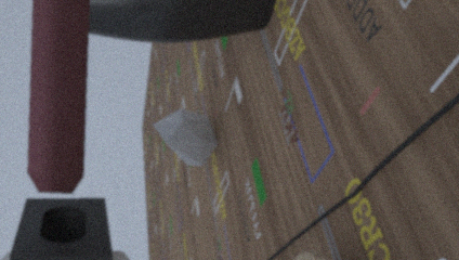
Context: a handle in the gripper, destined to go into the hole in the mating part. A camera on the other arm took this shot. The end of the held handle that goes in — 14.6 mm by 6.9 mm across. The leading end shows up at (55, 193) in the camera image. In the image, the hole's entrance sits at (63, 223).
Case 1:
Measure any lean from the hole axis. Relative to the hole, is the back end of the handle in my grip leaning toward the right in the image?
Yes
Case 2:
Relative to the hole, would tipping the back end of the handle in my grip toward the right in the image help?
No
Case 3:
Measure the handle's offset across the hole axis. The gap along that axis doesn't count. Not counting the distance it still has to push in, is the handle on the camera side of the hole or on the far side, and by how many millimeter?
On the far side, 5.1 mm.
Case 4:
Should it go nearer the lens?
Yes
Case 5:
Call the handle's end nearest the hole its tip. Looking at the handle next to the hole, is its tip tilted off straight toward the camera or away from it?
Its tip is tilted off toward the camera.
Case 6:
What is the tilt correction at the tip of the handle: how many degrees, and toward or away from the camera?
24° away from the camera
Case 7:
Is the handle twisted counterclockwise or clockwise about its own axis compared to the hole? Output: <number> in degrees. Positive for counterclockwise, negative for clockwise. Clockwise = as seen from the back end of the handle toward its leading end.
-42
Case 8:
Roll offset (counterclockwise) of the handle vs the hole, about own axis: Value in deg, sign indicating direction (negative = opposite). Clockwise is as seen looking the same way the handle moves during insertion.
-42
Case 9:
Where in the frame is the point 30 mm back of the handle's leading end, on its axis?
(60, 55)
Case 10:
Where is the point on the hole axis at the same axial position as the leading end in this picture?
(63, 202)
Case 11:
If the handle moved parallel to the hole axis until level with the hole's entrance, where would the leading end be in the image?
(56, 213)
